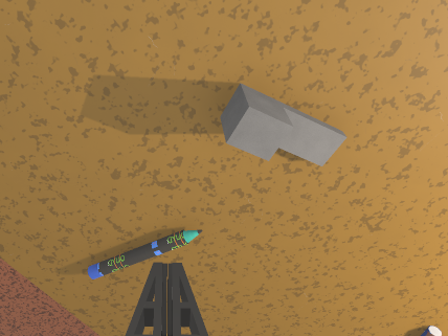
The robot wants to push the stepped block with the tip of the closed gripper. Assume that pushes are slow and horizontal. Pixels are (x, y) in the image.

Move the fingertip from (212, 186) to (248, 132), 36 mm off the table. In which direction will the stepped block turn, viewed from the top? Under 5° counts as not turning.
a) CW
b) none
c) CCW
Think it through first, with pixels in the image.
In the image, it goes mostly up.
The center of mass is at (269, 126). Projected to the push's height, it's at (273, 136).
The push's line passes left of the center of mass.
Pushing up, left of the center of mass, turns it clockwise.
Answer: a
